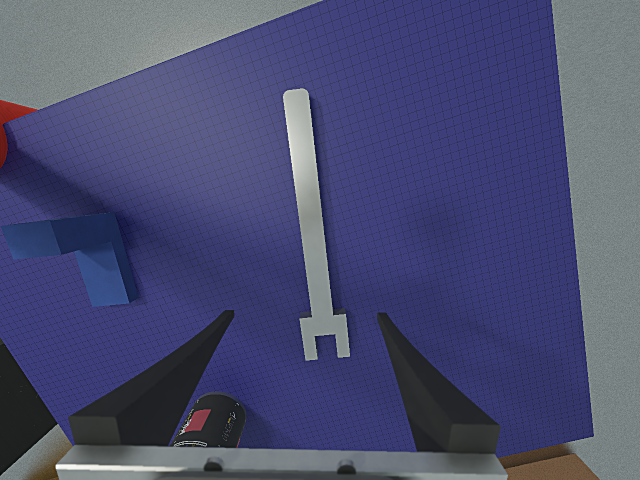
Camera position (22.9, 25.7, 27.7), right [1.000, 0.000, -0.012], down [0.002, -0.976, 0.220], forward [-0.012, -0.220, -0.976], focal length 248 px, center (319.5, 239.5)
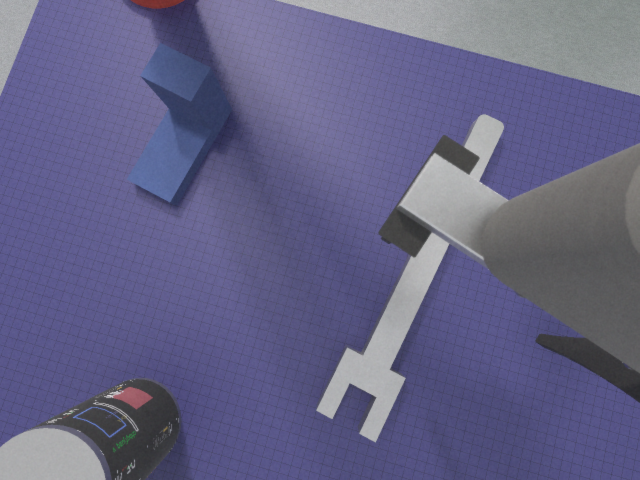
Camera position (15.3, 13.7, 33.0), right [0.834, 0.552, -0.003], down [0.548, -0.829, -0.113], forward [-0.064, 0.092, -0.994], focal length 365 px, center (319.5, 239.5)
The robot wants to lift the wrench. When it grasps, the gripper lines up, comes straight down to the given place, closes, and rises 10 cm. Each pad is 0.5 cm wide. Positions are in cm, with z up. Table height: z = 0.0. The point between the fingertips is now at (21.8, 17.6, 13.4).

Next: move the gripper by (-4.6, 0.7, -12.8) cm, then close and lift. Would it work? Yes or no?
No
